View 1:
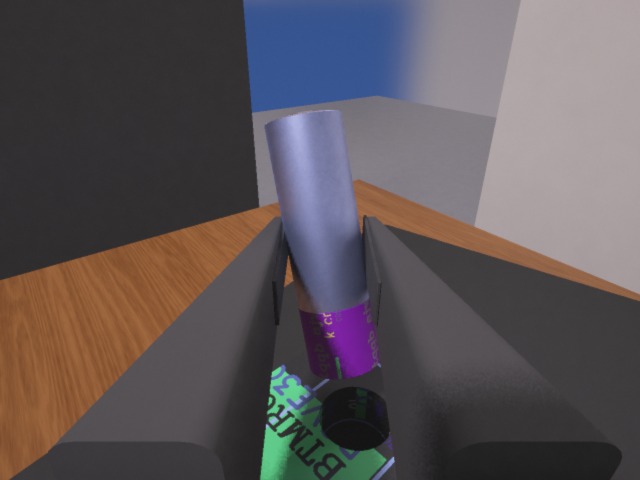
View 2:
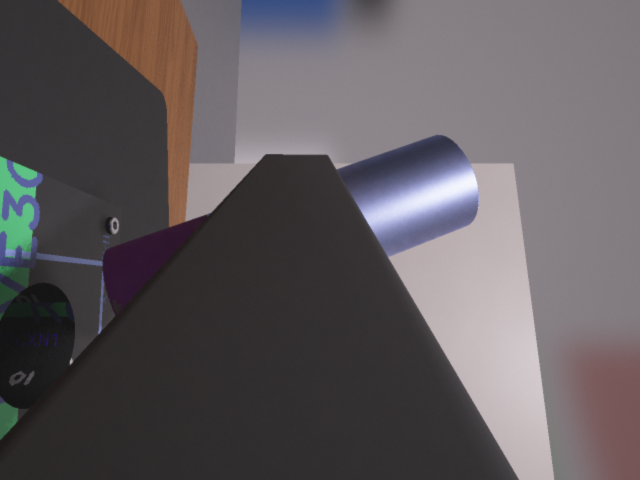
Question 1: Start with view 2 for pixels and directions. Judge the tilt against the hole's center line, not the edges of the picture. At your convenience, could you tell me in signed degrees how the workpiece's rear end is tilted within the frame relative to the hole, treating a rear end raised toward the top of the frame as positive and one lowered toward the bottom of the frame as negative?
+21°
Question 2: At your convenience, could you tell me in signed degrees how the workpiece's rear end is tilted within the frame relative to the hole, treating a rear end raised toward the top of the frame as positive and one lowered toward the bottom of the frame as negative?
+21°
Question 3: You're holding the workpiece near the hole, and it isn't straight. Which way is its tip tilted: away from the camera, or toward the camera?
toward
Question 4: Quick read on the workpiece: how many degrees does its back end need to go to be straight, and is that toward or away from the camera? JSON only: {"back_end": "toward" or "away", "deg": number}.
{"back_end": "toward", "deg": 5}
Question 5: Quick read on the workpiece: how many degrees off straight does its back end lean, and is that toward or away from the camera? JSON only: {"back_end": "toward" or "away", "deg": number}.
{"back_end": "away", "deg": 5}
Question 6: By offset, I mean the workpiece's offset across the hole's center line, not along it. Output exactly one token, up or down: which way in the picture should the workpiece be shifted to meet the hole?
down
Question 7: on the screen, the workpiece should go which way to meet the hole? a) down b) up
a
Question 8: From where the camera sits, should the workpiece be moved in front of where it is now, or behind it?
in front
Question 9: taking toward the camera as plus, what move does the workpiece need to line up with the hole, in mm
+2.2 mm
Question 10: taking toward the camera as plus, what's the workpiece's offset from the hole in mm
-2.2 mm
